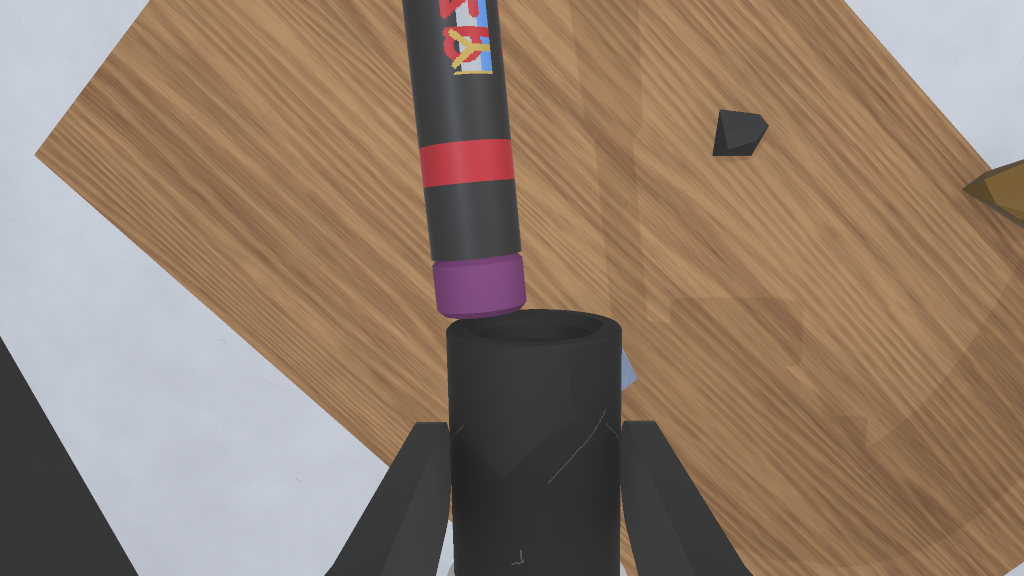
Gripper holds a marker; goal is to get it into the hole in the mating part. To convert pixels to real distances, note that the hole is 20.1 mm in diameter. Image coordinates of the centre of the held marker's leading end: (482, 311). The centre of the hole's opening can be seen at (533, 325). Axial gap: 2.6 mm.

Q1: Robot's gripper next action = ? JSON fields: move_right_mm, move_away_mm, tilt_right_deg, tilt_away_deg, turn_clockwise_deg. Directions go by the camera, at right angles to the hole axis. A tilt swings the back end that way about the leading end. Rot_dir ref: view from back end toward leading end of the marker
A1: {"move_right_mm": 8.5, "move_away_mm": 0.1, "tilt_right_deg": 5, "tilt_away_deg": -1, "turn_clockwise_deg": 0}
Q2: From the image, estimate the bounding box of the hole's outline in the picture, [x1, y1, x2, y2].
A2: [473, 313, 593, 339]
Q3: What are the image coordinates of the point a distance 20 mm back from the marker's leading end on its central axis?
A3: (469, 190)
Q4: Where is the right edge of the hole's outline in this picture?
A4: (593, 324)
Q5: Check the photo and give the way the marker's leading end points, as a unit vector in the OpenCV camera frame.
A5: [0.10, 0.99, 0.13]
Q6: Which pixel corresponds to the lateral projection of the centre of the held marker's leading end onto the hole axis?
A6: (533, 310)
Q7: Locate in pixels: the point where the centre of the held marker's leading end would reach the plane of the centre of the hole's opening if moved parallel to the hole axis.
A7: (483, 326)
